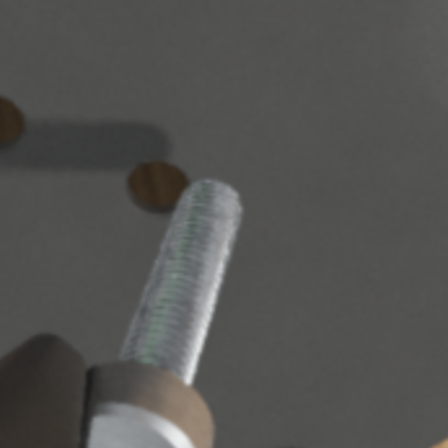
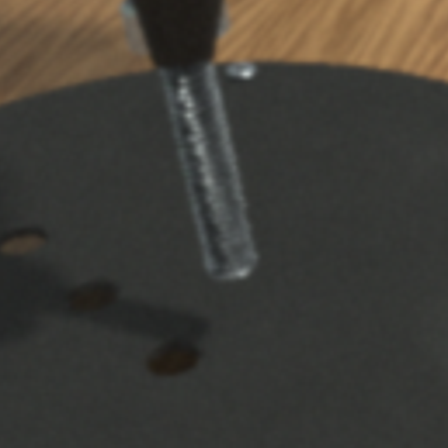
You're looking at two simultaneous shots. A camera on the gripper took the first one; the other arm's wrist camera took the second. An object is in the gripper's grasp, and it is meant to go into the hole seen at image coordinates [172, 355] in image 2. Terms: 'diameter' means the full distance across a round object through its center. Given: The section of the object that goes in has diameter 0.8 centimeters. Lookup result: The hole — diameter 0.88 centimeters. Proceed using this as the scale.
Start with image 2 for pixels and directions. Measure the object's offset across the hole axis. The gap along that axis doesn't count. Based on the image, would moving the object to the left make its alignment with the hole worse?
No
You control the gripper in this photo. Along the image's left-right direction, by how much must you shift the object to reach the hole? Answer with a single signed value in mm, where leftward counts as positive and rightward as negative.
+11.0 mm
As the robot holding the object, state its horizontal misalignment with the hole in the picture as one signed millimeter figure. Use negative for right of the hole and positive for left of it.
-11.0 mm
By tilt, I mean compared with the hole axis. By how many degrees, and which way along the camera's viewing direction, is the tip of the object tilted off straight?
7° toward the camera
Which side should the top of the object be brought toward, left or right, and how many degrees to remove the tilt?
Right, 5°
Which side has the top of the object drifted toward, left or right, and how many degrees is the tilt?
Left, 5°
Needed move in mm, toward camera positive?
1.6 mm
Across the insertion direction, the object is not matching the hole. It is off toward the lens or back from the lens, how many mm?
Back from the lens, 1.6 mm.
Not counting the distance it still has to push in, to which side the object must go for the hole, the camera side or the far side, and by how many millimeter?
To the camera side, 1.6 mm.
